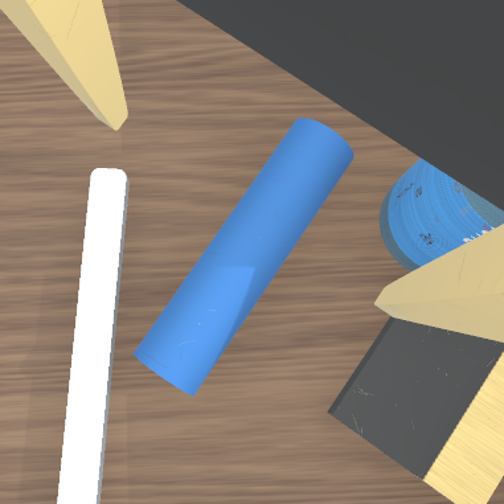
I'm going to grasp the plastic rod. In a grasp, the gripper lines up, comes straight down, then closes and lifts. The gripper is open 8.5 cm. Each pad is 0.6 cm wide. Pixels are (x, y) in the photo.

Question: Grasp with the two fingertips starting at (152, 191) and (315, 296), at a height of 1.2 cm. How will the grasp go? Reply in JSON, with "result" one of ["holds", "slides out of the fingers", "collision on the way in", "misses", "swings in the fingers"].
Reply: {"result": "holds"}
